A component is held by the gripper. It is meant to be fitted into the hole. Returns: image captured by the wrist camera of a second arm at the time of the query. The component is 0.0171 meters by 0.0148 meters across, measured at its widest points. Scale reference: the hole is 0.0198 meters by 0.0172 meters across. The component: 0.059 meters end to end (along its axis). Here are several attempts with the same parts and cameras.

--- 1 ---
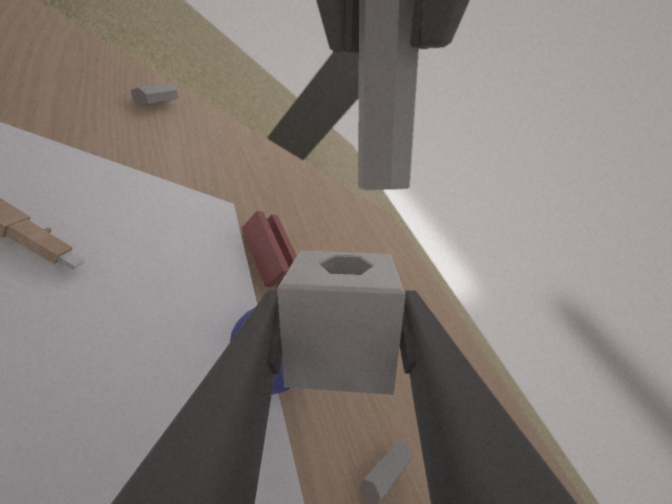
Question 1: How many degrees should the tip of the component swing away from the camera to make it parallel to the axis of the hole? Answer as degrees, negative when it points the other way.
2

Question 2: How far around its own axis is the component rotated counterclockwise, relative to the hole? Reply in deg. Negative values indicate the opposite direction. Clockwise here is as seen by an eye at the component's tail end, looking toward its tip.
-20

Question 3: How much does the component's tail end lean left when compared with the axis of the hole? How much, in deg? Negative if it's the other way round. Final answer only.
2
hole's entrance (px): [346, 263]
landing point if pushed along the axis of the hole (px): [376, 268]

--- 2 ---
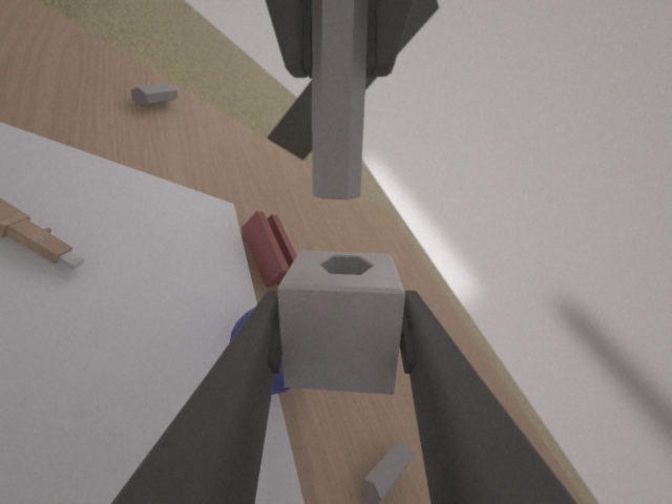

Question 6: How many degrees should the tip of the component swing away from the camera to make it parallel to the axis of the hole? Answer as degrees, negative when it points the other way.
2

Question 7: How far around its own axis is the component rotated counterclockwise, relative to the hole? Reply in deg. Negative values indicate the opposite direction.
0

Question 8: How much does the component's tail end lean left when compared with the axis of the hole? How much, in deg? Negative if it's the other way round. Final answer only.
0
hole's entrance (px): [346, 263]
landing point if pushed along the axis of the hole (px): [335, 259]

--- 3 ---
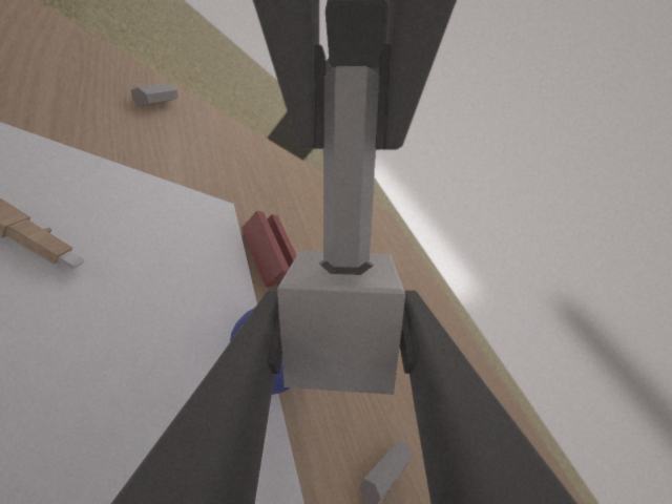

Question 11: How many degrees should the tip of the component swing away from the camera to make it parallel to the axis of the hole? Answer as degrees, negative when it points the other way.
0

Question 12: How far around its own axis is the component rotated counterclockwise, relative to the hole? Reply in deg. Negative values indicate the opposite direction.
0

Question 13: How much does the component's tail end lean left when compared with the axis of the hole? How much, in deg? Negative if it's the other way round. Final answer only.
0
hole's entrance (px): [346, 263]
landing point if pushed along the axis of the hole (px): [346, 263]

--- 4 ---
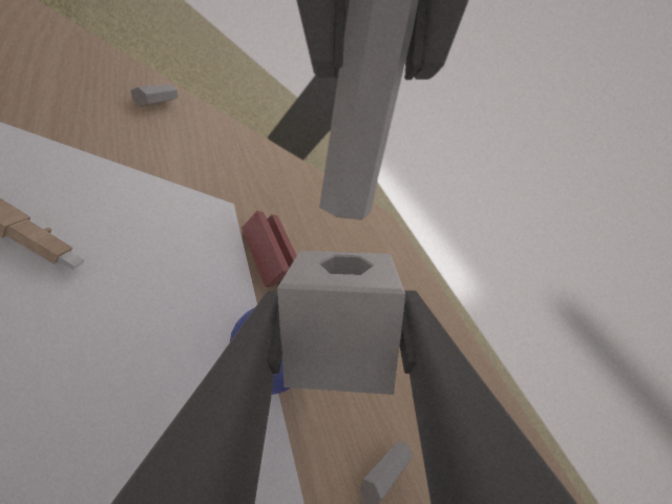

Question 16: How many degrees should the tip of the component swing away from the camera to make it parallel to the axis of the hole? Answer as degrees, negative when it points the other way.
-5

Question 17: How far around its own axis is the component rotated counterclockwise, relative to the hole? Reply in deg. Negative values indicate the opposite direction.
13

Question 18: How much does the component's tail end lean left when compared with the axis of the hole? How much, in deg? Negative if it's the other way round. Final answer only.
-9
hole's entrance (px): [346, 263]
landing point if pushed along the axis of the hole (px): [343, 270]

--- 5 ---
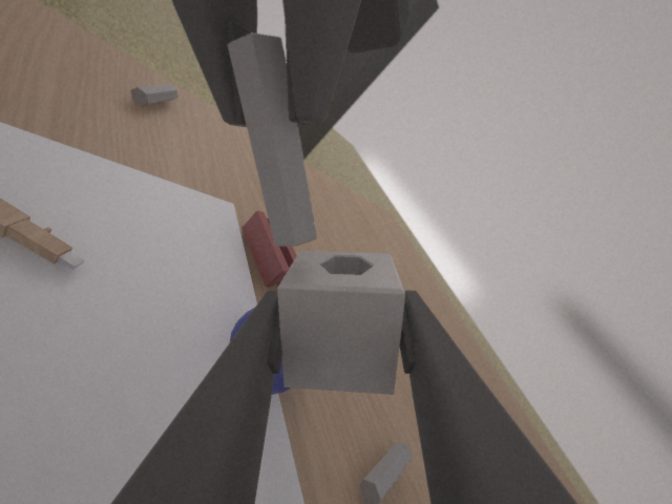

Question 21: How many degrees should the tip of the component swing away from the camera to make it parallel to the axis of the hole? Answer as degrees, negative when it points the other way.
1

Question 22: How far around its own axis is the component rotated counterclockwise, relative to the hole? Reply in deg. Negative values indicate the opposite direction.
-20

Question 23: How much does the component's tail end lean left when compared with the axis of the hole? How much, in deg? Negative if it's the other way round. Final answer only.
9
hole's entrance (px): [346, 263]
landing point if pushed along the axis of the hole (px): [297, 262]

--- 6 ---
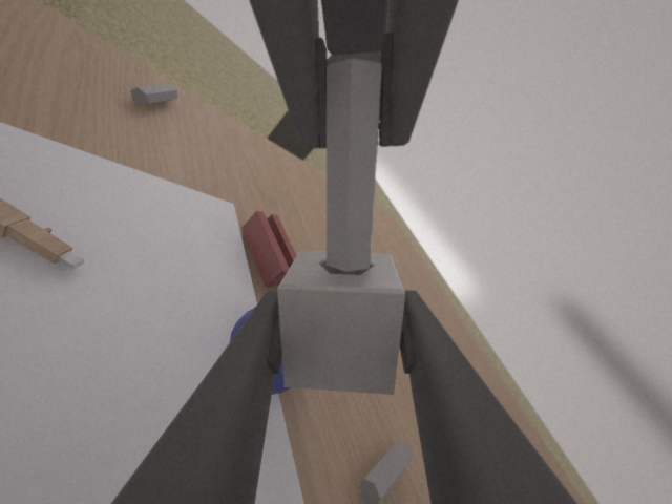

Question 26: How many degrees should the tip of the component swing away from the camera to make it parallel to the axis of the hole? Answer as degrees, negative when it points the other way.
0

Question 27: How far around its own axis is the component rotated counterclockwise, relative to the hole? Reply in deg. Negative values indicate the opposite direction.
24

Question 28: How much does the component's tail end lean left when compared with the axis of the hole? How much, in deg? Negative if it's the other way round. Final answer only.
0
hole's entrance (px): [346, 263]
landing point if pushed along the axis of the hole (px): [348, 267]

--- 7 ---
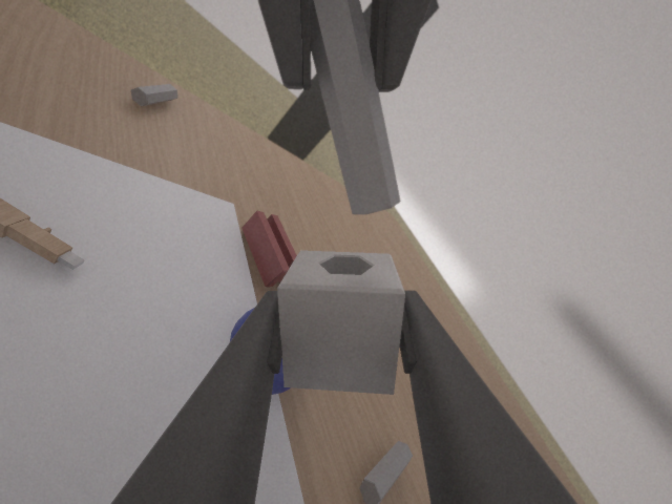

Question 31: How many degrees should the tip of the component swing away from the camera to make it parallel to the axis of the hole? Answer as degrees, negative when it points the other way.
3

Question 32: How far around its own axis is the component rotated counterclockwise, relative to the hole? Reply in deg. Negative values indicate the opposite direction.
0

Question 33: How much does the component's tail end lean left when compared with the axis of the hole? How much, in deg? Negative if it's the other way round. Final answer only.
16
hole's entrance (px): [346, 263]
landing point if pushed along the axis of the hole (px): [372, 265]
